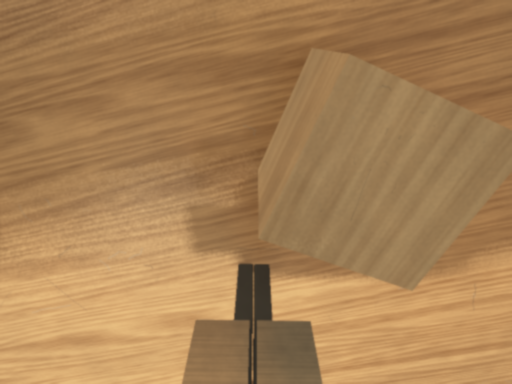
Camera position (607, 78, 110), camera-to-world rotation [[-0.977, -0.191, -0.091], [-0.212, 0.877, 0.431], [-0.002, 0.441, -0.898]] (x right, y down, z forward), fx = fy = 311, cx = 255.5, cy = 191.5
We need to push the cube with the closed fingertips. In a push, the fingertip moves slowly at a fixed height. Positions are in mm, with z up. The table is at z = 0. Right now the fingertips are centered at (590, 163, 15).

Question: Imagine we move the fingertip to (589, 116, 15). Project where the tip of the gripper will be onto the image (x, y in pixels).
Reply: (285, 178)

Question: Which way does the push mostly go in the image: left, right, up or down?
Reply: up

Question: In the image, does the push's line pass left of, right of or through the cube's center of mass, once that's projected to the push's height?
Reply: Left of it

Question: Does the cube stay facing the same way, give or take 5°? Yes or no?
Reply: No

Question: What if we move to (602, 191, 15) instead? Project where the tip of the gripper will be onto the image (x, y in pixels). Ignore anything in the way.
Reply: (213, 327)

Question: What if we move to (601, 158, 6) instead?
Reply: (230, 253)

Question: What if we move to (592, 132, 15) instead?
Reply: (266, 217)

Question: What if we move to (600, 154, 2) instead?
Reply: (234, 240)
